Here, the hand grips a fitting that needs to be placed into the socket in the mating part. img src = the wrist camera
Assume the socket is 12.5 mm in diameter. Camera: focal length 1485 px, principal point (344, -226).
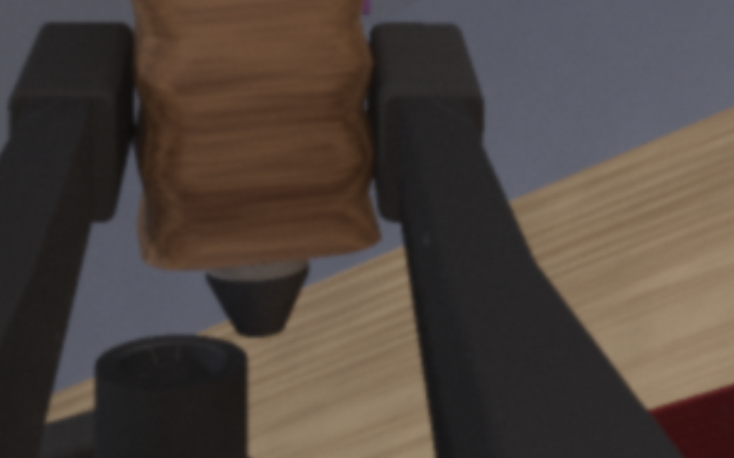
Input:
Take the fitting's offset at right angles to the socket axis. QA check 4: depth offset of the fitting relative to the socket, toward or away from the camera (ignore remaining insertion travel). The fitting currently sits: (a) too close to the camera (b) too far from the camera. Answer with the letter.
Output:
a
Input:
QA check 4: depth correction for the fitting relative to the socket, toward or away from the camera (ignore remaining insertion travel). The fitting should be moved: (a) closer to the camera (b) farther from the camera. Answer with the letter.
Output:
b
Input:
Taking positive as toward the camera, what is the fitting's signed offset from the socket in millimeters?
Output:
+7.0 mm
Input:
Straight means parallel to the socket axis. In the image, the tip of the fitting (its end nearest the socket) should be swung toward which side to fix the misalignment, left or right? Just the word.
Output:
left
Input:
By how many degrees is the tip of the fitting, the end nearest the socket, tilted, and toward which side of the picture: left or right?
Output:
2° to the right
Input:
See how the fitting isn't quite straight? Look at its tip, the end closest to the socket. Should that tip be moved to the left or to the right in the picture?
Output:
Left
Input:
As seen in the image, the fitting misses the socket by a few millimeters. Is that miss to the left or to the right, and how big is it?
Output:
To the right, 10.3 mm
